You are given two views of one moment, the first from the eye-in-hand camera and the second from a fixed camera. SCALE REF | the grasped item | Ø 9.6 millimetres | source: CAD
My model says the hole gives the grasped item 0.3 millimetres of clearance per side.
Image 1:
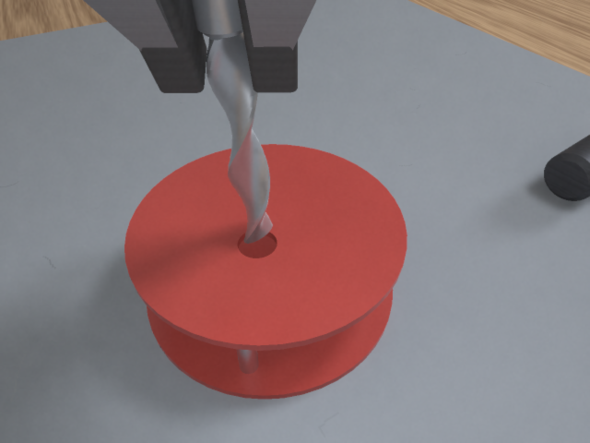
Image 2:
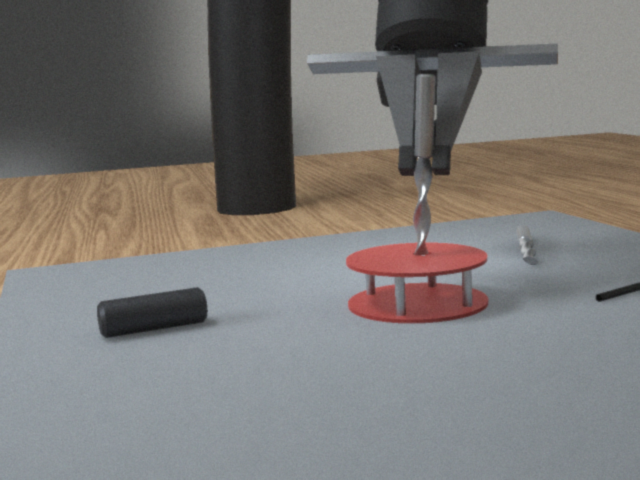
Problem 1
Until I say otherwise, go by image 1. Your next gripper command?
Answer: Swing the grasped item's tail end 3° right, pivoting on its leading end. Shift the grasped item 3.5 mm to the near side. Then push it straight in.
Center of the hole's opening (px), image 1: [257, 243]
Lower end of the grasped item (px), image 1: [258, 232]
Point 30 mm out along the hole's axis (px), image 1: [249, 143]
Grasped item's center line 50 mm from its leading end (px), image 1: [226, 38]
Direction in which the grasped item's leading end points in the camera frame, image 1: [0.06, 0.72, 0.69]
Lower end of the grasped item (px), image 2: [421, 254]
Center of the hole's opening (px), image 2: [422, 253]
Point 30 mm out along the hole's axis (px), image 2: [420, 197]
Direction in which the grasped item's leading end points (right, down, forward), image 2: [0.00, 0.98, 0.20]
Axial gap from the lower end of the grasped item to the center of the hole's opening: 0.4 mm
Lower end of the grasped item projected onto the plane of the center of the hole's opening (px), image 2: [421, 254]
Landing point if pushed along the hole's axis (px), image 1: [258, 233]
